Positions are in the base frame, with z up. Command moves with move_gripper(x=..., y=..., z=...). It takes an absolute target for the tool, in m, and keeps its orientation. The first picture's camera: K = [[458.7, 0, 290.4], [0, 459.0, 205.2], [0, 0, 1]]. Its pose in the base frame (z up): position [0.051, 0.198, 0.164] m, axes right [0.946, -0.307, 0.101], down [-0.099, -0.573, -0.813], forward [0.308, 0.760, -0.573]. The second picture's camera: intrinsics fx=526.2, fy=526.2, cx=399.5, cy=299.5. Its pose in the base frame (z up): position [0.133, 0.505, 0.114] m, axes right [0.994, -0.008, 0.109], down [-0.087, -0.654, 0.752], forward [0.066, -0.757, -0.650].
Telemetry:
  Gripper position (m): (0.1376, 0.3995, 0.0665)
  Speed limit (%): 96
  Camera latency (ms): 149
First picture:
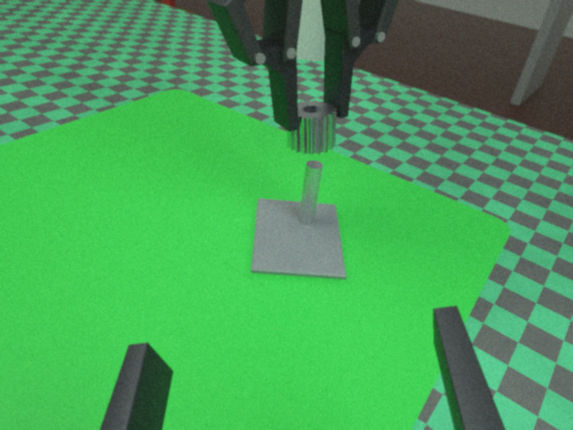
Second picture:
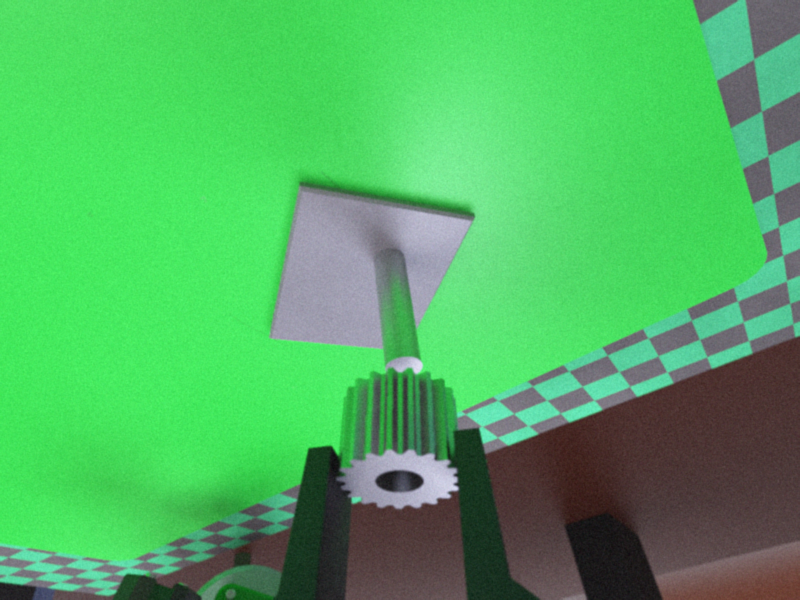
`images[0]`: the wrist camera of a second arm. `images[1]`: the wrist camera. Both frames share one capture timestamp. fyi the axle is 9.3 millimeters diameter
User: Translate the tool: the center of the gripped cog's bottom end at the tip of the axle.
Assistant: move_gripper(x=0.1398, y=0.3966, z=0.0555)
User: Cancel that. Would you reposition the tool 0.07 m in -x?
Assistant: move_gripper(x=0.0676, y=0.3995, z=0.0665)
